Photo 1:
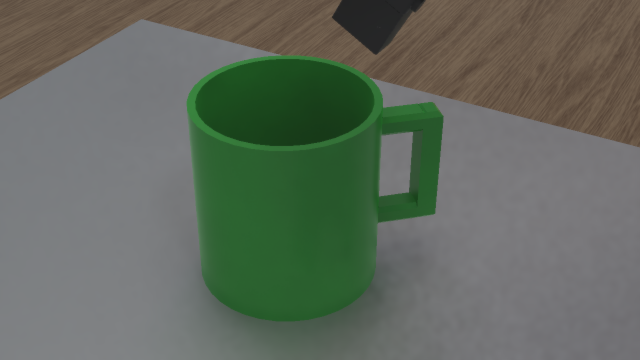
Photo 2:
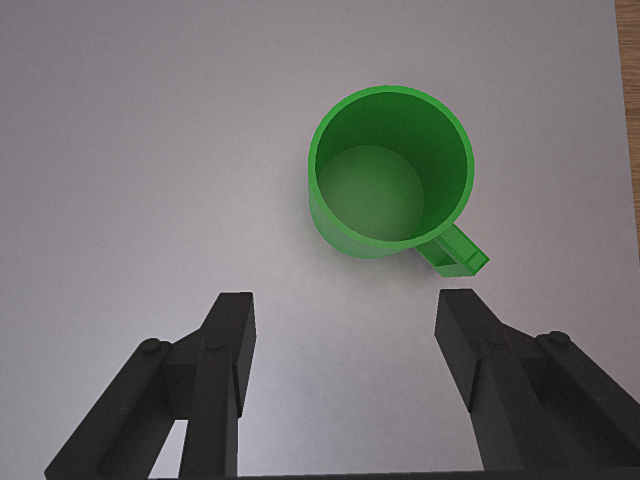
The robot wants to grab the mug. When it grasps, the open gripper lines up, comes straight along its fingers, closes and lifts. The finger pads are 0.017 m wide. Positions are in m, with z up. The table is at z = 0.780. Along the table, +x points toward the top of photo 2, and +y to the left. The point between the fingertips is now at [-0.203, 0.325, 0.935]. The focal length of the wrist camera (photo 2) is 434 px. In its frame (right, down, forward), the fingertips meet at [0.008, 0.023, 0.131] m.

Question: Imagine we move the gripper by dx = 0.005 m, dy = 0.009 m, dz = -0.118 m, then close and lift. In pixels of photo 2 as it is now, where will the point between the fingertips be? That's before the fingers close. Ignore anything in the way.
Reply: [313, 291]

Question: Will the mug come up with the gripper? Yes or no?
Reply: No
